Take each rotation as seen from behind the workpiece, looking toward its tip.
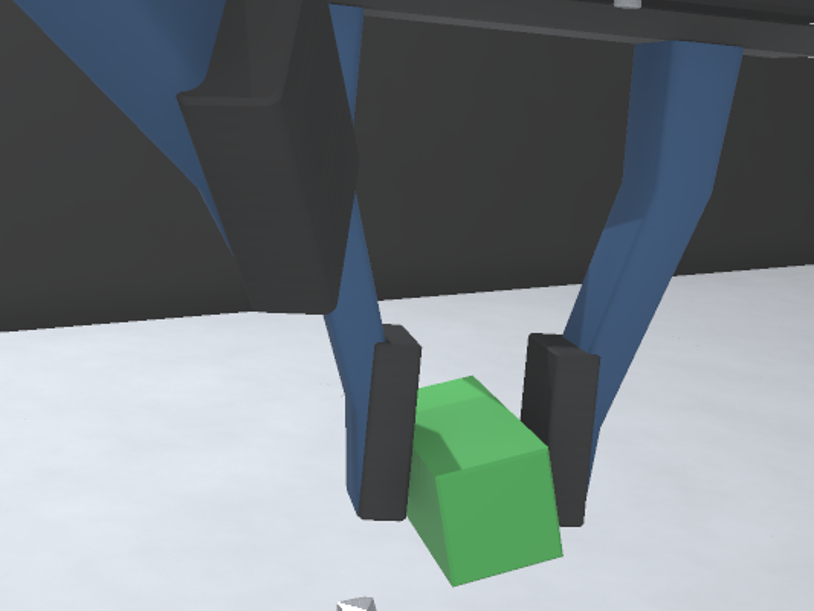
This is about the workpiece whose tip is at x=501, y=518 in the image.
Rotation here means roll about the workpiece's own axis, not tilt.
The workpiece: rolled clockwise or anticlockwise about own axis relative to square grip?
Clockwise
